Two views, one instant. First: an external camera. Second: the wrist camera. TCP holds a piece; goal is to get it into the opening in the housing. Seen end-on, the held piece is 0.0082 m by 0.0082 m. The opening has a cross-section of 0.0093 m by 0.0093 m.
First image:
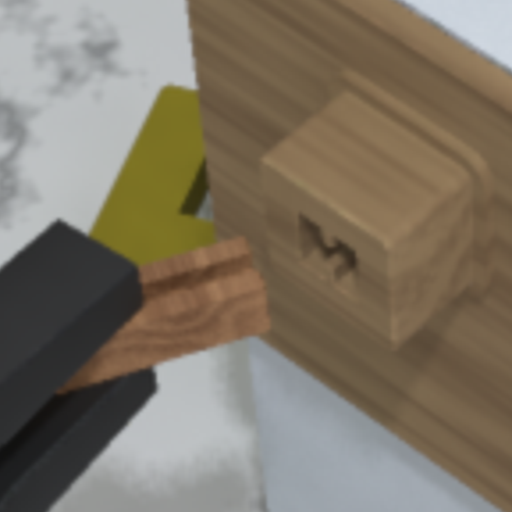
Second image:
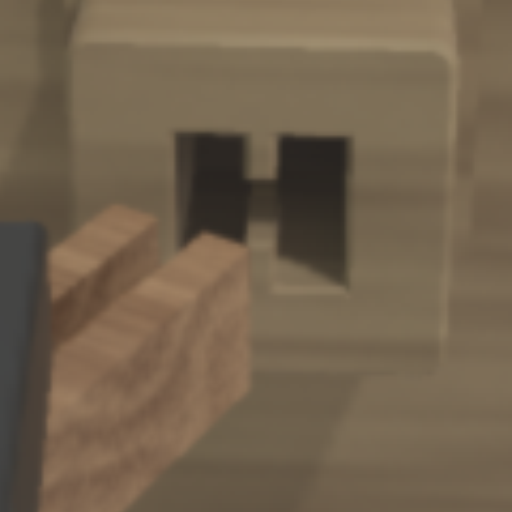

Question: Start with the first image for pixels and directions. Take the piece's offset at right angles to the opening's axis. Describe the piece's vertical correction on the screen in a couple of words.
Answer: Move it down

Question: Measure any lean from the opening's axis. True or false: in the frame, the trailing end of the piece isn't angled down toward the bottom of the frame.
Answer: True

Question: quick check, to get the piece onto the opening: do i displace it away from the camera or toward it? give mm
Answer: toward the camera, 2 mm

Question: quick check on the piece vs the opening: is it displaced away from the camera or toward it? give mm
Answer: away from the camera, 2 mm

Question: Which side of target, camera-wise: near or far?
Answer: Far.

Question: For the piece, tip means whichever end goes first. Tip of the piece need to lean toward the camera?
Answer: No

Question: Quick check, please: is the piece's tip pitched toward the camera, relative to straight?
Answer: Yes
